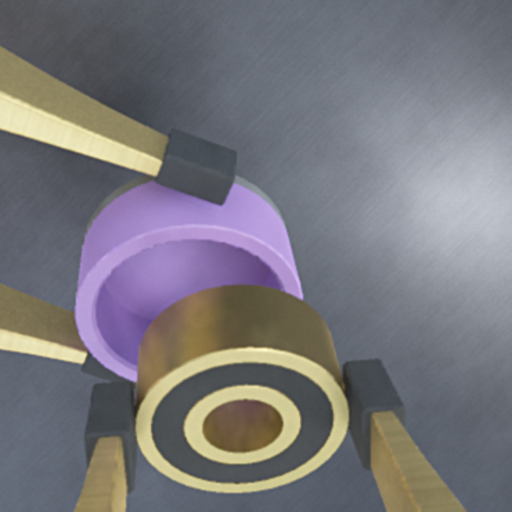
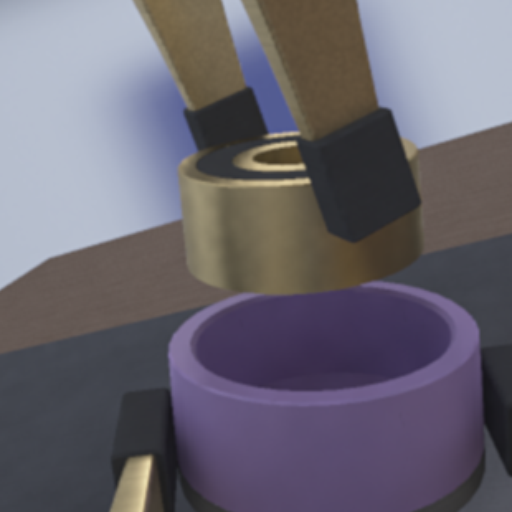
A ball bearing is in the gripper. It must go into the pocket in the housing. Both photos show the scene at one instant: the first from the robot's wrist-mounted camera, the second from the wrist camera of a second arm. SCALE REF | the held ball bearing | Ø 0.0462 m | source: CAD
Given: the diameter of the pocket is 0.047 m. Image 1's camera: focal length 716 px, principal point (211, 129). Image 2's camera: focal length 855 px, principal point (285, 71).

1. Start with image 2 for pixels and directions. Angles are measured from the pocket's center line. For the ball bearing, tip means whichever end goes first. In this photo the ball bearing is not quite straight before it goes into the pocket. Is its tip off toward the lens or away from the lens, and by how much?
Away from the lens, 2°
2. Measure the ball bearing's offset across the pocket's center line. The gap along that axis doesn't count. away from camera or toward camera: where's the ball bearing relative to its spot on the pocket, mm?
away from camera, 10 mm
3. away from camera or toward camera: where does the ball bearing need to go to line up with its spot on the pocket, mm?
toward camera, 10 mm
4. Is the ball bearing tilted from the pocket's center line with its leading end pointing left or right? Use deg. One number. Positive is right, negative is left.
+1
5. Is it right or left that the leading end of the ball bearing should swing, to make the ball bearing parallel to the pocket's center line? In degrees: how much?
left, 1°
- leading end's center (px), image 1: (235, 358)
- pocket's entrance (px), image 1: (190, 314)
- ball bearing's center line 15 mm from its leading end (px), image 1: (241, 411)
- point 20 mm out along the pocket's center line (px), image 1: (194, 380)
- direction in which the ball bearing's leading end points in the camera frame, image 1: [-0.05, -0.50, 0.87]
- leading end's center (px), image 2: (305, 248)
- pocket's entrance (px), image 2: (322, 330)
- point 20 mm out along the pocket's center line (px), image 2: (315, 224)
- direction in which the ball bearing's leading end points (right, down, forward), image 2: [0.09, 0.99, 0.12]
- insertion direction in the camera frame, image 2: [0.07, 0.99, 0.09]
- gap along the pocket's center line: 13 mm
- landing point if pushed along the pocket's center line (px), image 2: (309, 311)
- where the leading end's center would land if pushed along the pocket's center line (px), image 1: (230, 318)
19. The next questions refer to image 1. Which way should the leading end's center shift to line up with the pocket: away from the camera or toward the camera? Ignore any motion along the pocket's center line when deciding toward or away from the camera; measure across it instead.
toward
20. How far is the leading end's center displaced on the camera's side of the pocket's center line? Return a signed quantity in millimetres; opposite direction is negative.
-3
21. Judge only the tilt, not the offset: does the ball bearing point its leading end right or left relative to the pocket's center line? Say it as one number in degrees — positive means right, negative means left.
+1
